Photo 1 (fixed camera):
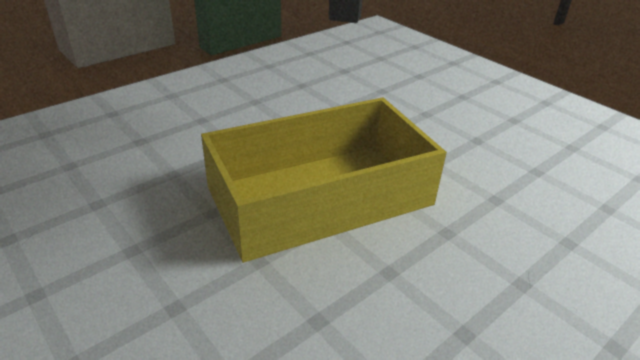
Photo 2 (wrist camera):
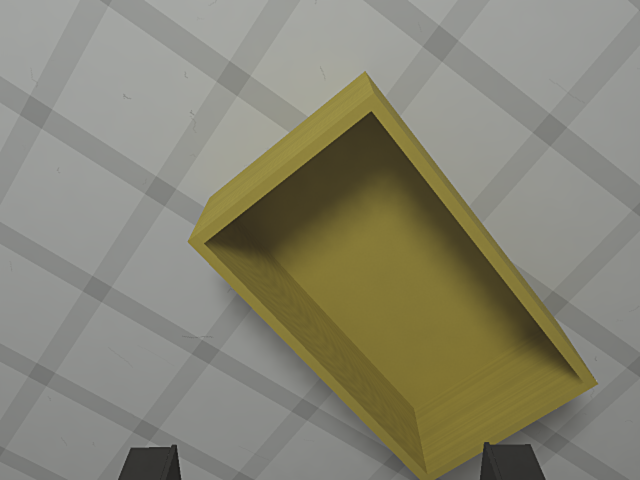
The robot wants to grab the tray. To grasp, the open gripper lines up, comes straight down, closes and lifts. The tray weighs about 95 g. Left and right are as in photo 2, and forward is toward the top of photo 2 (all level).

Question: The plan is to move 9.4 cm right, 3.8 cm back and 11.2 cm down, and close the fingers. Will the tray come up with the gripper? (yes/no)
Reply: yes

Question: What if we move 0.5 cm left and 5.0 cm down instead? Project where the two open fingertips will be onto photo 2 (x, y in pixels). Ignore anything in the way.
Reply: (200, 349) and (427, 346)

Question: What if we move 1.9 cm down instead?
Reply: (196, 415) and (463, 412)
